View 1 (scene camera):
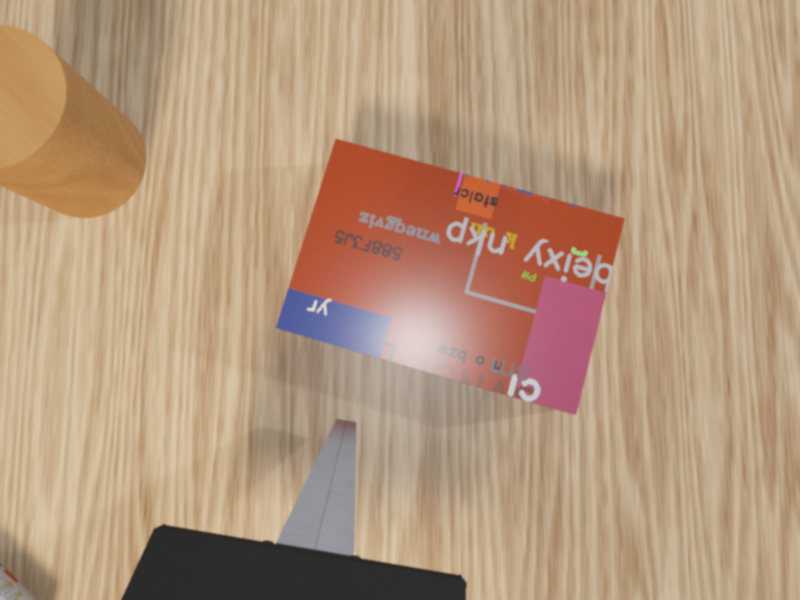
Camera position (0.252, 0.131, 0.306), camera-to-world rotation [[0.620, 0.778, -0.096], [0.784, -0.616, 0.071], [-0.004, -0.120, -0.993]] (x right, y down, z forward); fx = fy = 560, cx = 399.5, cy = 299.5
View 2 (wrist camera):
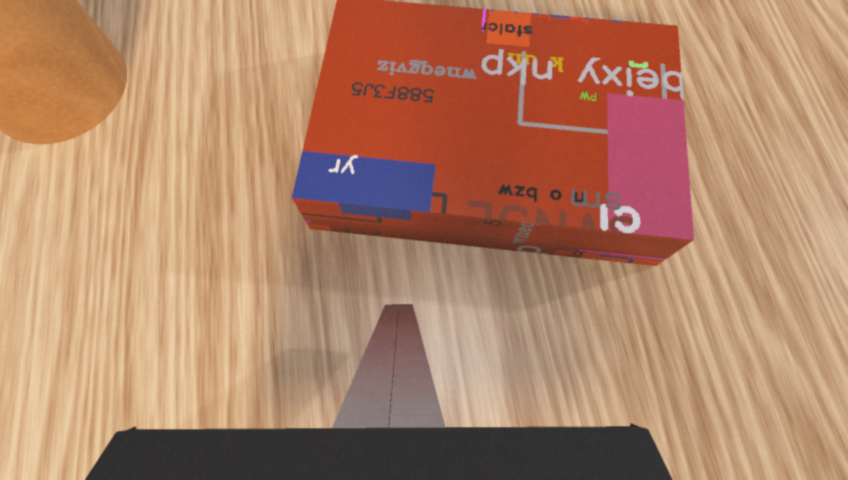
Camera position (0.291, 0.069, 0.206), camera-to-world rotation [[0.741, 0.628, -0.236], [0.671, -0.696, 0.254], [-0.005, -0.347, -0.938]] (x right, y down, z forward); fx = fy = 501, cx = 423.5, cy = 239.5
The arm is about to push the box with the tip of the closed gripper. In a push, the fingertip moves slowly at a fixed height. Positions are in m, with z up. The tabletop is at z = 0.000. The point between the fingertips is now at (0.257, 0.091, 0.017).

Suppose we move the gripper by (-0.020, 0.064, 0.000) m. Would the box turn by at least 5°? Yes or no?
No
